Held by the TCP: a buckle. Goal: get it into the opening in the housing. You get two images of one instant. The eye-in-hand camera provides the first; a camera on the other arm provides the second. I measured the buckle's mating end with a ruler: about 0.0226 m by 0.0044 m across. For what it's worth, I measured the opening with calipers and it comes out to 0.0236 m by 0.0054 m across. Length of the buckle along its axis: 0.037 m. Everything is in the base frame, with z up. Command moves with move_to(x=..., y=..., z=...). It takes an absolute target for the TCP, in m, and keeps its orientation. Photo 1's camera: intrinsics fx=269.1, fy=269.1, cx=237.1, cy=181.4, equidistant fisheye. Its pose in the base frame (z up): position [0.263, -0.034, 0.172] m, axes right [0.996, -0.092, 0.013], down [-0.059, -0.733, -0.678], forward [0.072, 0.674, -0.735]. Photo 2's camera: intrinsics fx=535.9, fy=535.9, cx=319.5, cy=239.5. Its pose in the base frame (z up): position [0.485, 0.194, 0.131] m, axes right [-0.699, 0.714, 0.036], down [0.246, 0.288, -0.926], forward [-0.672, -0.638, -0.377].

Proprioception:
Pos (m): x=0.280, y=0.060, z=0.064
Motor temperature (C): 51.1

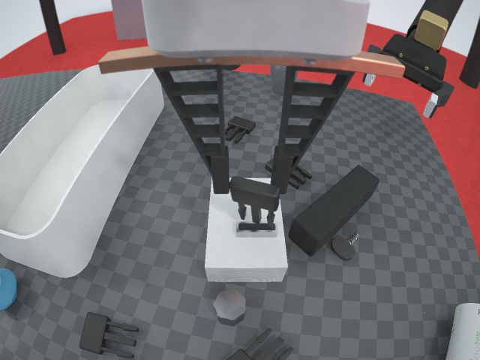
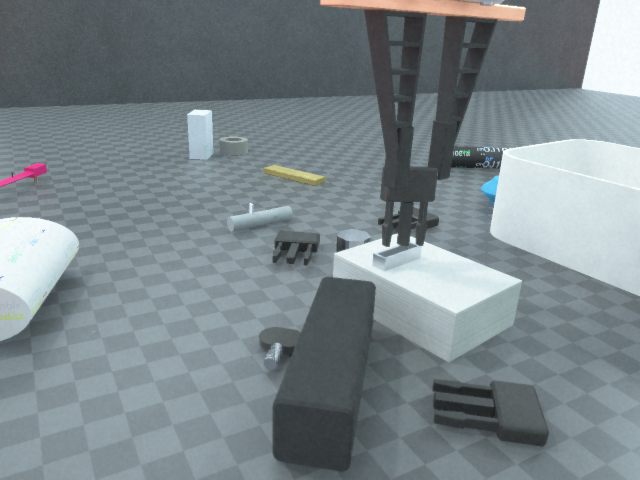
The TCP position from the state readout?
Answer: x=0.280, y=0.060, z=0.064
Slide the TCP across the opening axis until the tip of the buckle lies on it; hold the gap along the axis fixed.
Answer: move_to(x=0.280, y=0.057, z=0.064)
